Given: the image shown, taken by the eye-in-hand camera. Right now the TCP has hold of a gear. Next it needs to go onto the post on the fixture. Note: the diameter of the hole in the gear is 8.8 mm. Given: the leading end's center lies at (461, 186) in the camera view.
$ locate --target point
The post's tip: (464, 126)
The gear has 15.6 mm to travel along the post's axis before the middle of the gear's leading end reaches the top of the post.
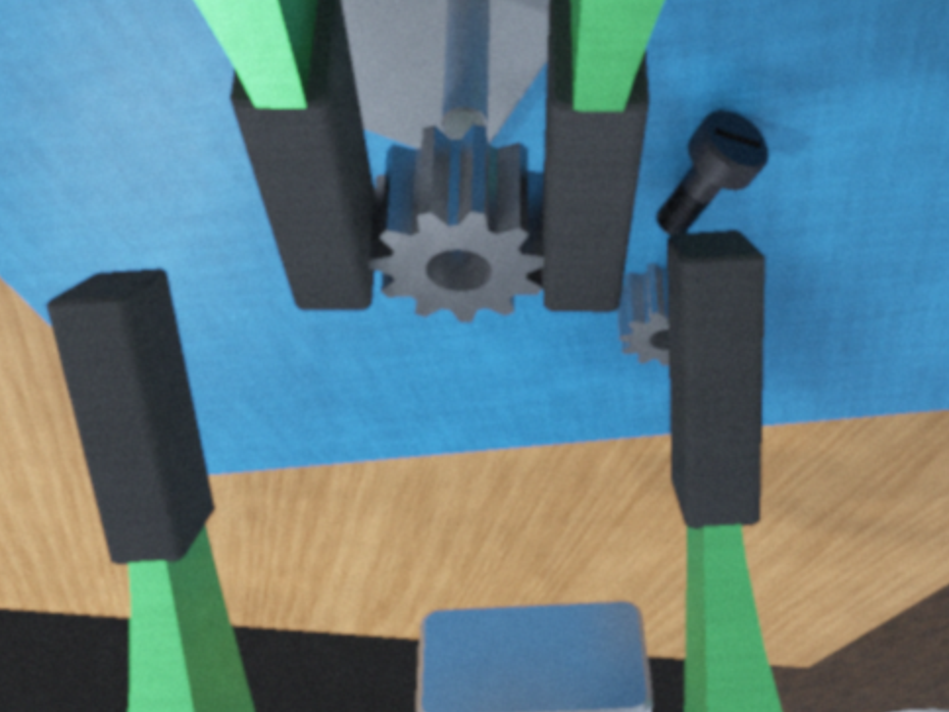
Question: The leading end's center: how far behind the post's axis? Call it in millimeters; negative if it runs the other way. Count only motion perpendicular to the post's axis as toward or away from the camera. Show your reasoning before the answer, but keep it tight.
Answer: Leading end at (461, 186), post at (464, 126)
Gap along the axis ≈ 15.6 mm
Pushed straight on, it lands at (464, 103)
Its miss has a component of 23.5 px toward the viewer
Scale that way ≈ 5.16 px/mm
Offset = 23.5 / 5.16 = 4.6 mm
Answer: -4.6
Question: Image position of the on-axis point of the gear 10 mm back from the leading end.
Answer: (459, 244)
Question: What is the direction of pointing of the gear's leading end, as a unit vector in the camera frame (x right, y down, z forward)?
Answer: [-0.01, -0.89, 0.45]
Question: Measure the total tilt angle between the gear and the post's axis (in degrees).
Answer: 0 deg
